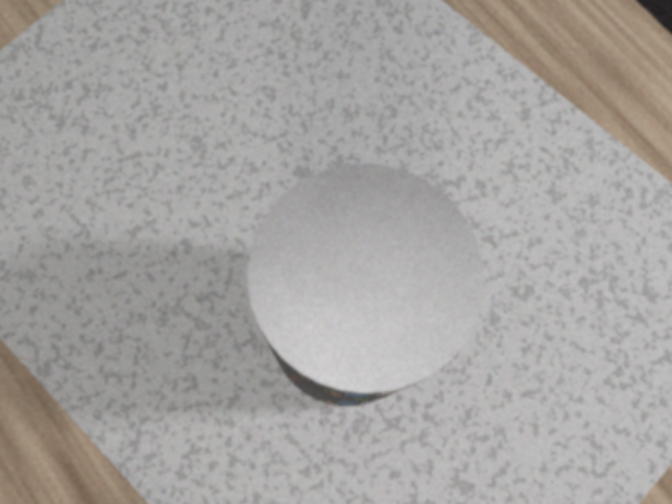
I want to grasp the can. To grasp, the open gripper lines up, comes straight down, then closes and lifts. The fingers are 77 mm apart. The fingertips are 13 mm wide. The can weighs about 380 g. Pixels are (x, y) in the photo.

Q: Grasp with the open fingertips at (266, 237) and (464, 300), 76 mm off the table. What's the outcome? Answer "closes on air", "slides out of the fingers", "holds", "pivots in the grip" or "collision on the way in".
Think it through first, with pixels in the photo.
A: Way in: clear.
The fingers overlap it by 34 mm from their tips.
Width at the pads: 72 mm
Once gripped, the pads press on it about 10° from head-on.
Weight: about 380 g
Center of mass: (353, 307), 11 mm horizontally from the middle of where it's gripped
The pads can hold that.
Answer: holds
